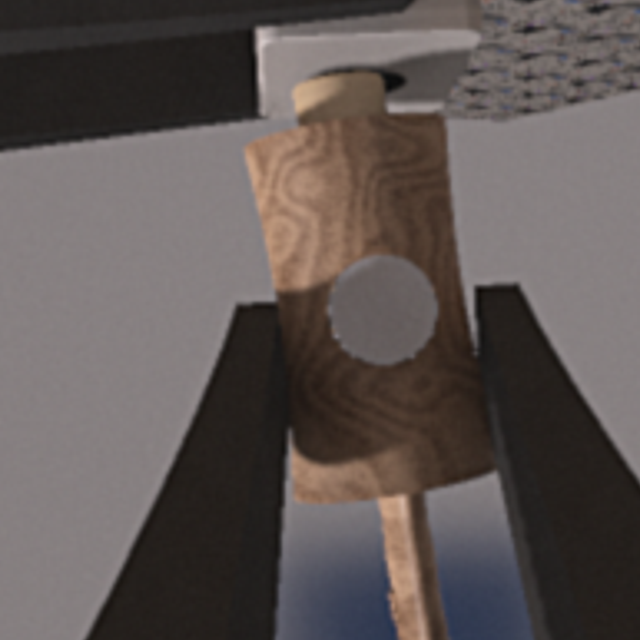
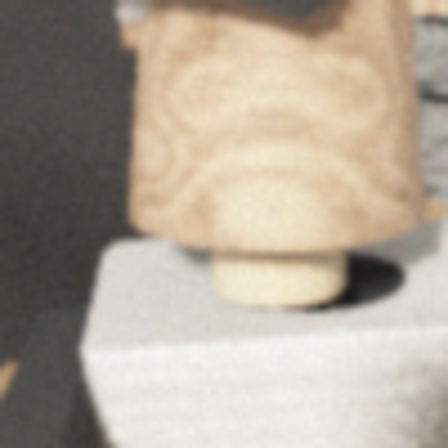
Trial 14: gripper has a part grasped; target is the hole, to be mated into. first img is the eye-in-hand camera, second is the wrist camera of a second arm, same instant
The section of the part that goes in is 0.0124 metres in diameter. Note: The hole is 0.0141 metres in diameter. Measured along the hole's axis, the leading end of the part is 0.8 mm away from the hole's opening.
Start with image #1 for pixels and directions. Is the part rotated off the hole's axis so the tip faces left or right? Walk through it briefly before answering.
Tip at [337, 82]
50 mm back along its center line: [394, 453]
If it were straight, that would be at [363, 459]
The difference has a component of 31.8 px right
At about 7.75 px/mm, that's 31.8 / 7.75 = 4.1 mm
Its back end leans asin(4.1 / 50) = 5° that way, so its tip points left
Answer: left

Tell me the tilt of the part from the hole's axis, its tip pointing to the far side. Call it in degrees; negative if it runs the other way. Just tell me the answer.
-4

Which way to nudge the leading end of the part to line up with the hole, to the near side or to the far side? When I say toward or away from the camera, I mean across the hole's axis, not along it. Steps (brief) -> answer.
Image #1: tip at [337, 82], hole at [353, 85]
Image #2: tip at [278, 286], hole at [327, 280]
Let g be the gap along the axis, d the offset away from image #1's camera, and s the offset to the right in image #1
s ≈ -2.2 mm
In image #1 it looks -0.5 mm out along the axis: 0.96 g + 0.26 d = -0.5
In image #2 it looks -4.6 mm across the axis (right is positive): 1.0 d - 0.1 s = -4.6
Solving: g = 0.8 mm, d = -4.8 mm
Answer: far side

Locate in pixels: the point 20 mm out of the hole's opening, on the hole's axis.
[363, 225]

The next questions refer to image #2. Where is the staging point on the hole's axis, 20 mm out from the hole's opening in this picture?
[313, 78]

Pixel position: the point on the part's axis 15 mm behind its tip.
[277, 129]

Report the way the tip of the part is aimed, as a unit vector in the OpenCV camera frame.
[0.01, 0.99, 0.15]

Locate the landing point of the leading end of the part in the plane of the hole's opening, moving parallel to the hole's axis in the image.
[279, 294]

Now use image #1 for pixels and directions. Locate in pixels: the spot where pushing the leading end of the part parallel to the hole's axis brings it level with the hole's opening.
[336, 76]

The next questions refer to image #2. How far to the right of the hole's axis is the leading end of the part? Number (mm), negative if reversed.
-4.7
